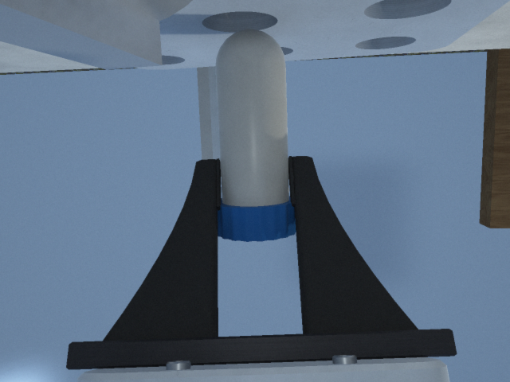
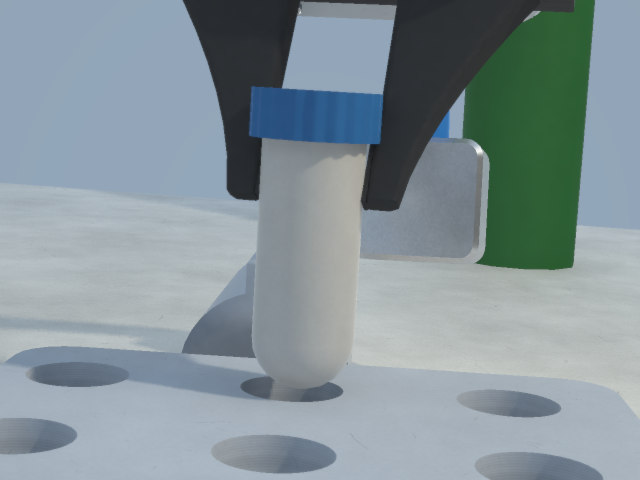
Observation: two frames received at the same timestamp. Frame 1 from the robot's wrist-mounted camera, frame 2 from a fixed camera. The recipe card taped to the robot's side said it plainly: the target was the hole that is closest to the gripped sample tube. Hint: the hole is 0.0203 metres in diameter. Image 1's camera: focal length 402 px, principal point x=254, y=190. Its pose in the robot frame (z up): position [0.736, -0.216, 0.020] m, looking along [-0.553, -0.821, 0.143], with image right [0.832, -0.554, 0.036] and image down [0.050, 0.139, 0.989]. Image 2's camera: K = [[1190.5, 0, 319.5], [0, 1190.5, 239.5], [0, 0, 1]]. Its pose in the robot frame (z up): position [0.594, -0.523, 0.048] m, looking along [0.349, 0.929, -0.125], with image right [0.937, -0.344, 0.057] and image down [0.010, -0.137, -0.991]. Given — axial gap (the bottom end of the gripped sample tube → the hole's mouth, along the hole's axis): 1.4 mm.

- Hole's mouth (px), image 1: x=239, y=22
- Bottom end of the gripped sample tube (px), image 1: x=249, y=30
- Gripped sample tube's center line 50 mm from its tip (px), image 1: x=256, y=208
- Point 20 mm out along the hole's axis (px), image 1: x=242, y=98
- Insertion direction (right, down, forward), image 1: [-0.04, -0.99, -0.14]
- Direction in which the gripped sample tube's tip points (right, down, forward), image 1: [-0.04, -0.99, -0.14]
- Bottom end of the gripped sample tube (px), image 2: x=299, y=386
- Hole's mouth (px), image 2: x=291, y=388
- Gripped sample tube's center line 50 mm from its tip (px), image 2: x=315, y=126
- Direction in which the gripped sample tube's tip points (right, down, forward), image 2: [-0.06, 0.99, 0.12]
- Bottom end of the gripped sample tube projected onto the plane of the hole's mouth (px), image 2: x=299, y=393
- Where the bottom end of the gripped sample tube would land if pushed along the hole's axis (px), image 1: x=249, y=25

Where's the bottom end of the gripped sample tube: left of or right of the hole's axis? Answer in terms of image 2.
Right

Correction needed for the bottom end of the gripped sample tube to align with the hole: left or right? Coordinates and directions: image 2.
Left

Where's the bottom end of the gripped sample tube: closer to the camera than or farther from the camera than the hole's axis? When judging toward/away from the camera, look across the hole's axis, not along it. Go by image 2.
Closer

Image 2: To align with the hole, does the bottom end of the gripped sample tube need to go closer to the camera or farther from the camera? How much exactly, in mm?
Farther, 3.6 mm
